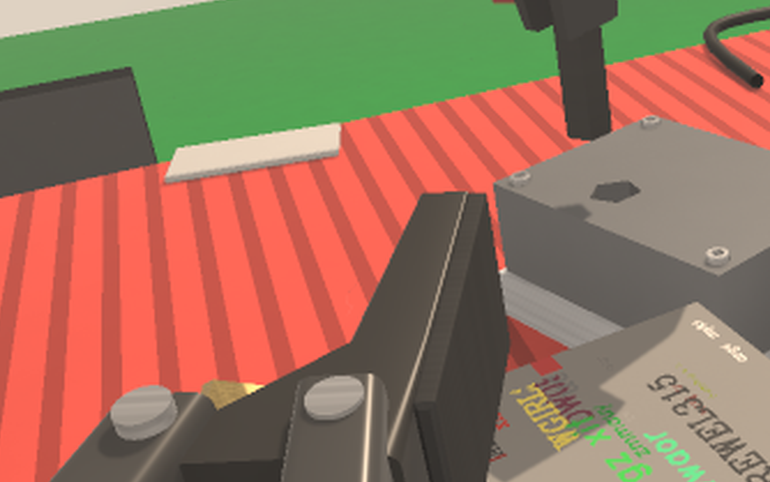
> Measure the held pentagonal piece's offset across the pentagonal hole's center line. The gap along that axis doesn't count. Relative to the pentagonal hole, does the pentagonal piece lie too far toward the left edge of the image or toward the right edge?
It lies too far toward the left edge.
